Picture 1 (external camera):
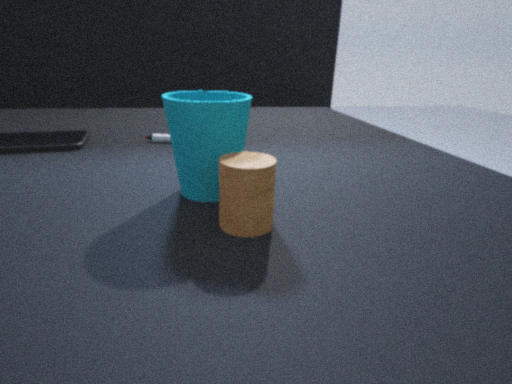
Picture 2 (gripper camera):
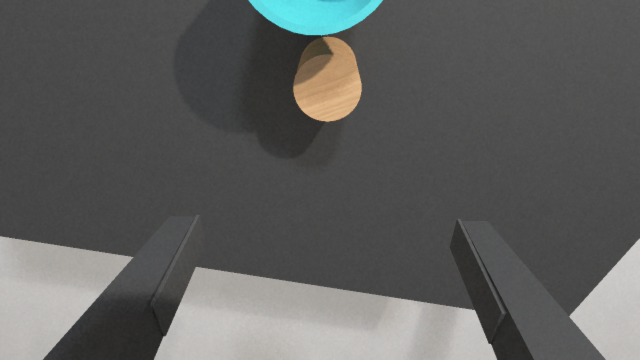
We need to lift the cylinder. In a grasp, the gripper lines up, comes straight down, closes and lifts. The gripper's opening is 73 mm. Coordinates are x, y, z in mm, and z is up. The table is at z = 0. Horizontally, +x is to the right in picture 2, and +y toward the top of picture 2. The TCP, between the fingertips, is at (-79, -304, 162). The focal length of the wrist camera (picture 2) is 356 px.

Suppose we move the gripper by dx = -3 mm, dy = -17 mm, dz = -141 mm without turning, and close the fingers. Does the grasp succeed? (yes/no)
no

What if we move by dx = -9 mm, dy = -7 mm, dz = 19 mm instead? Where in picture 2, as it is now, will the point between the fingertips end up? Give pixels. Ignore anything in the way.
(290, 299)

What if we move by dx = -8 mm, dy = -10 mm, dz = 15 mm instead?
(295, 295)

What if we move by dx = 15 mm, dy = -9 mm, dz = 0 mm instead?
(377, 254)

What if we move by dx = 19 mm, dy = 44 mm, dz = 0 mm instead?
(412, 84)
